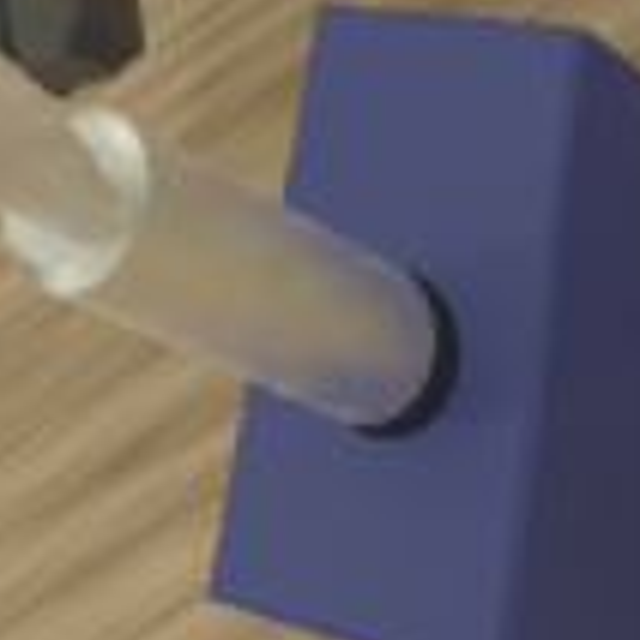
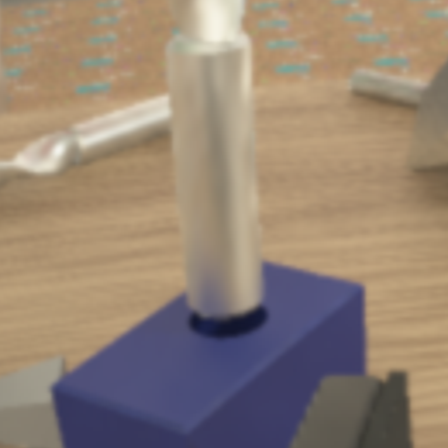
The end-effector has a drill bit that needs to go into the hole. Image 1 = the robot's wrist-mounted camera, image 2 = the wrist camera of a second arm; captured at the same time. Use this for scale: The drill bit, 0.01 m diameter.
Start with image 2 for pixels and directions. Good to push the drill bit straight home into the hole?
Yes. It's lined up and straight, so slide it straight in.
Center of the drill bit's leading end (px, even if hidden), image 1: [372, 343]
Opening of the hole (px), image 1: [388, 351]
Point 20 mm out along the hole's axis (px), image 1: [229, 274]
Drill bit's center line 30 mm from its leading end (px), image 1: [117, 218]
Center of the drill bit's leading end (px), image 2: [226, 303]
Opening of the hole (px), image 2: [228, 318]
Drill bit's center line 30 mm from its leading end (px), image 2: [209, 78]
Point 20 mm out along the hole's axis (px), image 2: [216, 174]
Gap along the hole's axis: 2 mm
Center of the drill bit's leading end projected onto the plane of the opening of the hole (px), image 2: [227, 318]
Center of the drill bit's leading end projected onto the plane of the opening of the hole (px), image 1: [388, 351]
